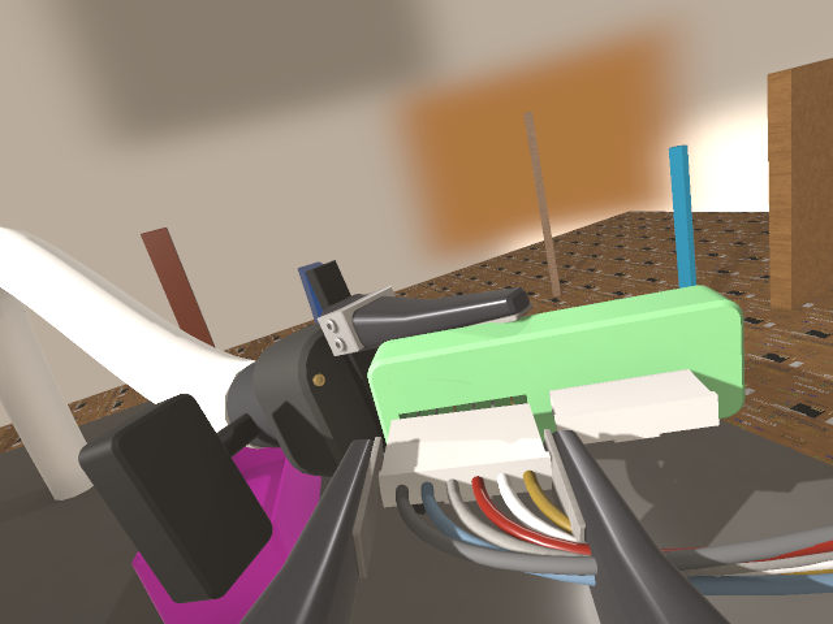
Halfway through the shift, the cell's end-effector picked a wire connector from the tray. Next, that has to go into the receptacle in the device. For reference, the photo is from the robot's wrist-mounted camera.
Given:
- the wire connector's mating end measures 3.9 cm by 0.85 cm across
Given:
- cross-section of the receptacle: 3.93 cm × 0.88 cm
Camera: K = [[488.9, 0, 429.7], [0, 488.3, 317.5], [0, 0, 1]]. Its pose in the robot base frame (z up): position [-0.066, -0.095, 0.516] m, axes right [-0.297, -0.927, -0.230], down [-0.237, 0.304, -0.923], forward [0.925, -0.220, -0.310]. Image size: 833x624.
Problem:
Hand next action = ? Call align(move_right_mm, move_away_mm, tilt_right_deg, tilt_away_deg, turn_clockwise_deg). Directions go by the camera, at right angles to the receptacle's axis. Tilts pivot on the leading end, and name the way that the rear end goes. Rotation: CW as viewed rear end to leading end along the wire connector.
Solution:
align(0.7, 3.0, -3, 1, -4)
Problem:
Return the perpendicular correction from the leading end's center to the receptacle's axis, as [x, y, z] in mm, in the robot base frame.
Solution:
[0.0, 0.1, -3.1]
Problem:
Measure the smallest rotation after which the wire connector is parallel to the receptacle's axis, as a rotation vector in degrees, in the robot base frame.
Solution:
[0, 0, -3]
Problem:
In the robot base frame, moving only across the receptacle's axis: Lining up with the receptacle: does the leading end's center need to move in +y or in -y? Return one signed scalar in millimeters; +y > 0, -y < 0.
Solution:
0.1
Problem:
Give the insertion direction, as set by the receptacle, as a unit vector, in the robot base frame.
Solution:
[0.93, -0.38, 0.00]
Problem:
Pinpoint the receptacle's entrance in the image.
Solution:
(464, 417)
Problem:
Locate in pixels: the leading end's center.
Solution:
(461, 424)
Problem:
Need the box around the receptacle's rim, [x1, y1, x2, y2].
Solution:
[398, 394, 531, 438]
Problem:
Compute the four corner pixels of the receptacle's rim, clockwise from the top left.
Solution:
(398, 414), (526, 394), (531, 419), (405, 438)
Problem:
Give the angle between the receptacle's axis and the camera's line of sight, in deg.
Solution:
31°
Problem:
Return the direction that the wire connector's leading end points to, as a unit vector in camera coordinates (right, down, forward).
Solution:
[0.03, -0.32, 0.95]
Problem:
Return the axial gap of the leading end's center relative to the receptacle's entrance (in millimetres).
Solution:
9.0 mm
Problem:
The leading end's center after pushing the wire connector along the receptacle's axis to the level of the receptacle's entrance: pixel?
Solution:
(462, 408)
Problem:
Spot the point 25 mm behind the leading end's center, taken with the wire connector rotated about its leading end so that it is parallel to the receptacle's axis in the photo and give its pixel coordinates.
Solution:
(459, 480)
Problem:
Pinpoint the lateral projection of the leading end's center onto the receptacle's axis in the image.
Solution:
(463, 433)
